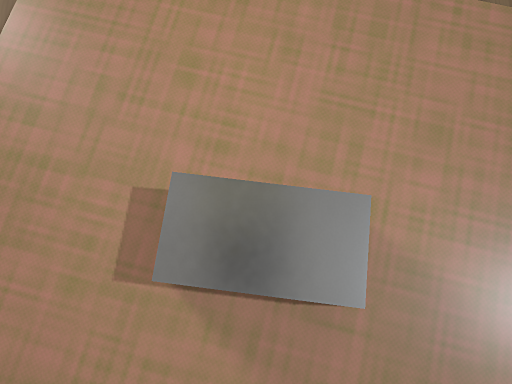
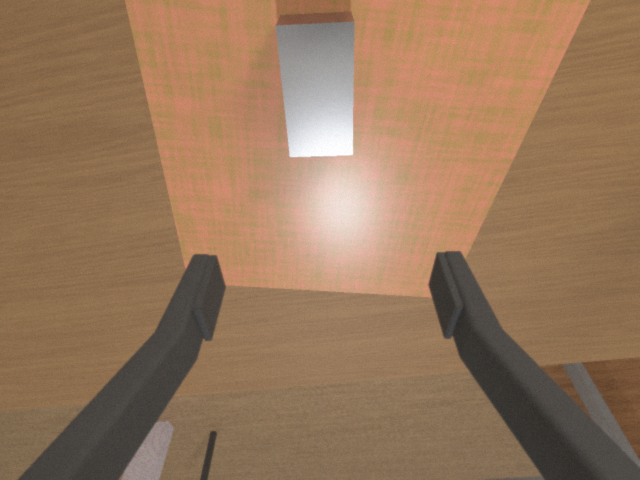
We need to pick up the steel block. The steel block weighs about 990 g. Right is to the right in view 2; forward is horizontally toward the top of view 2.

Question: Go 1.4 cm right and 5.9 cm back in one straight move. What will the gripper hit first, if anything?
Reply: Nothing
